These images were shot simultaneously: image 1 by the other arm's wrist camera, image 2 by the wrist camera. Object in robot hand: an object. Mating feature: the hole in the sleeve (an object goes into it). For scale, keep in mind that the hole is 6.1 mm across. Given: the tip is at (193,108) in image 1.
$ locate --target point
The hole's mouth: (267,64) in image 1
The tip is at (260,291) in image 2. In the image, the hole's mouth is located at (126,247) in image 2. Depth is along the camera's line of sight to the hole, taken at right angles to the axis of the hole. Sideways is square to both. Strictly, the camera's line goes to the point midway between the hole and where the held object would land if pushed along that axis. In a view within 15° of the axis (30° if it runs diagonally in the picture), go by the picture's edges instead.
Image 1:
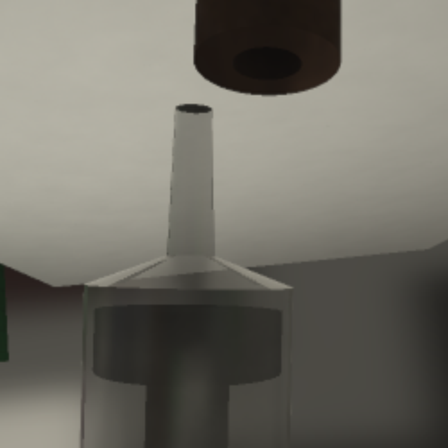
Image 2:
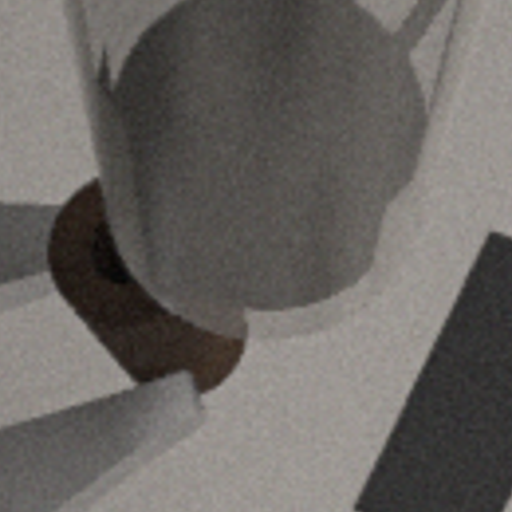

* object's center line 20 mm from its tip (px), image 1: (189,306)
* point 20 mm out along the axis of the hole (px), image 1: (262,292)
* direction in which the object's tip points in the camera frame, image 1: [0.02, -1.00, 0.03]
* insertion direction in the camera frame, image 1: [0.02, -0.98, 0.18]
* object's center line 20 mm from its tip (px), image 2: (265,171)
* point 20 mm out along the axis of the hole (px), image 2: (55,136)
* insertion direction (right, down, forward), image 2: [0.15, 0.12, 0.98]
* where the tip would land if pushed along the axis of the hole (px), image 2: (261,293)
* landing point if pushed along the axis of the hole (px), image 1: (194,105)
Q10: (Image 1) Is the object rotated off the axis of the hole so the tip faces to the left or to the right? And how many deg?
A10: 1° left
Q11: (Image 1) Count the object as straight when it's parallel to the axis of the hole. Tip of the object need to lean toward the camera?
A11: No
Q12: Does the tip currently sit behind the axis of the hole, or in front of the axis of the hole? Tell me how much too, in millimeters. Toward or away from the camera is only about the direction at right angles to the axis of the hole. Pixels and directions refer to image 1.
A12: 9 mm behind
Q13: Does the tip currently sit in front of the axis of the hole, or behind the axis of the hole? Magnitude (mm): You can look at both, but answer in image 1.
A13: 9 mm behind
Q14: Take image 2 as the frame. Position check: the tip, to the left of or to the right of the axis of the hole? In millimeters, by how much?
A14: 8 mm right
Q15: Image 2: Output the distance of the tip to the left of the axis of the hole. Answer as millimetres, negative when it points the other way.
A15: -8
